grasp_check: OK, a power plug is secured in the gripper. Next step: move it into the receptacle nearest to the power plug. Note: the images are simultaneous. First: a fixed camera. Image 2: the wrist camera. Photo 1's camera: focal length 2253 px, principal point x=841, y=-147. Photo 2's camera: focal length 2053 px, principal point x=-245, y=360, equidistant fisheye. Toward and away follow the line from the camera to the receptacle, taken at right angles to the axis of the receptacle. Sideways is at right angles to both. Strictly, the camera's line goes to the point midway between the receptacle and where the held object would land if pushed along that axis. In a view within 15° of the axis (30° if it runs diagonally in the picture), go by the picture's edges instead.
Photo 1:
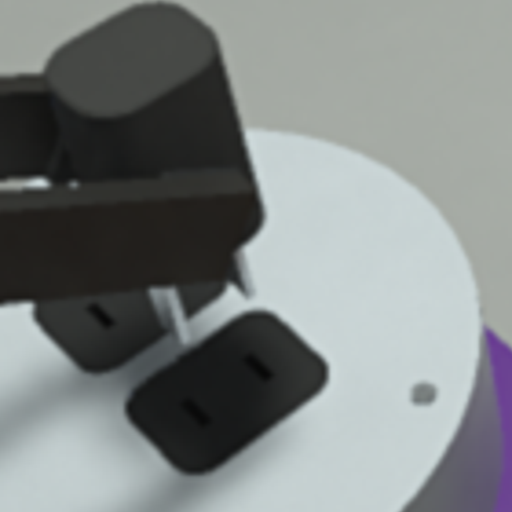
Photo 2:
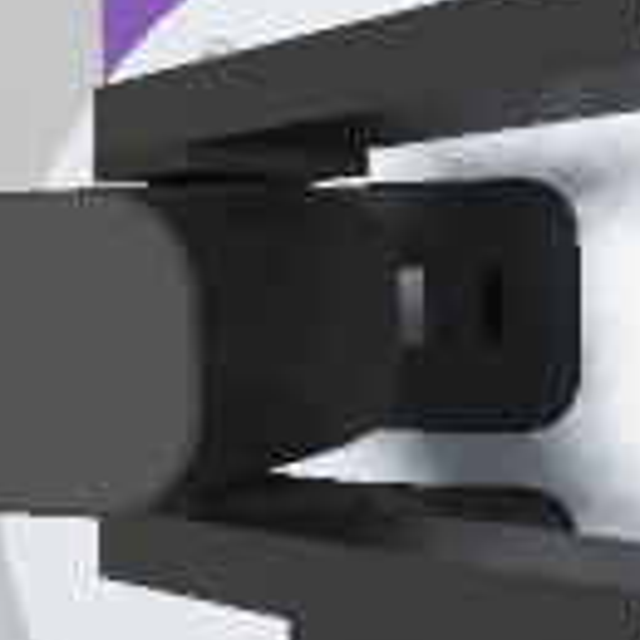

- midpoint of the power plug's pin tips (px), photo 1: x=209, y=311
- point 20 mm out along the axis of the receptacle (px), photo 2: x=363, y=304
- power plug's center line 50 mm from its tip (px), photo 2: x=81, y=347
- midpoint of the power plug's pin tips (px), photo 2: x=351, y=305
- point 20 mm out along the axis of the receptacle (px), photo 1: x=204, y=316
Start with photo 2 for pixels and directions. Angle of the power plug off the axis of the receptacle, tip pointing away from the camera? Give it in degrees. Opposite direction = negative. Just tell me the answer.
-1
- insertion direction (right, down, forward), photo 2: [0.59, -0.02, 0.80]
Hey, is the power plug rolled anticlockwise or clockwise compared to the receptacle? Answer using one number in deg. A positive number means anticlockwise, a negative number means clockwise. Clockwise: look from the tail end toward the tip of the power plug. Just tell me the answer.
0
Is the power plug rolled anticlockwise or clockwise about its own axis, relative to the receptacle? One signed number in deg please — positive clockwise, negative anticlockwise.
0
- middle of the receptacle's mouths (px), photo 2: x=431, y=306
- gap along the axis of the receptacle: 2.0 cm
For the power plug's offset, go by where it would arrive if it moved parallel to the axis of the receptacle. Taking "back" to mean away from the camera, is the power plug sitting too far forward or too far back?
too far back
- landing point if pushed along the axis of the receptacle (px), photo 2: x=420, y=306
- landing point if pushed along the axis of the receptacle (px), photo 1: x=233, y=385
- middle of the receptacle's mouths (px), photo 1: x=227, y=389
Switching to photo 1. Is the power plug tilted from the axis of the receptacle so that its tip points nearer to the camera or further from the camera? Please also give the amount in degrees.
nearer, 4°
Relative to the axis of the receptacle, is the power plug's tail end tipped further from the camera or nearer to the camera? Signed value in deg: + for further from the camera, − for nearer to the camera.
+4
